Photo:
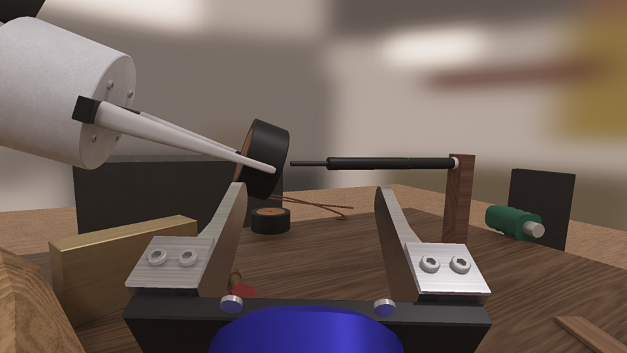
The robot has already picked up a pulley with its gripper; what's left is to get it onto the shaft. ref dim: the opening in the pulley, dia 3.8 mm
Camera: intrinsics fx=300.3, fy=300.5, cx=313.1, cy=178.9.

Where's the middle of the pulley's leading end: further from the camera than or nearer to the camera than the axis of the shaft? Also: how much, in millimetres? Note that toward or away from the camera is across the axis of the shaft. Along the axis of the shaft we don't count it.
Unclear from this view: probably between 10 mm nearer and 3 mm further. A closer look or another angle would help.

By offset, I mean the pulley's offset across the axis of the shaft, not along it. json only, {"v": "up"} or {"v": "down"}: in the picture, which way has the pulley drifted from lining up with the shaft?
{"v": "down"}

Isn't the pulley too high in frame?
No

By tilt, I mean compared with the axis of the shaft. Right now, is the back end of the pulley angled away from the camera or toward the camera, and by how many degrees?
Toward the camera, 2 degrees

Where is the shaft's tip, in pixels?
(290, 163)

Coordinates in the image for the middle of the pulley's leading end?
(275, 165)

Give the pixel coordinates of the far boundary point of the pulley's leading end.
(268, 165)

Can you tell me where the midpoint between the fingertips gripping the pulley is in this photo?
(267, 165)

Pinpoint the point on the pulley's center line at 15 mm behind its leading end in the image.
(252, 157)

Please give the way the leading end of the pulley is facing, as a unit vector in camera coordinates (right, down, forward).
[0.90, 0.30, 0.33]

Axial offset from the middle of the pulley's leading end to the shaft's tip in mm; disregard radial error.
10 mm

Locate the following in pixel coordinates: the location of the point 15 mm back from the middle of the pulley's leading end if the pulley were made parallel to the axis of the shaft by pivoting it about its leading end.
(251, 165)
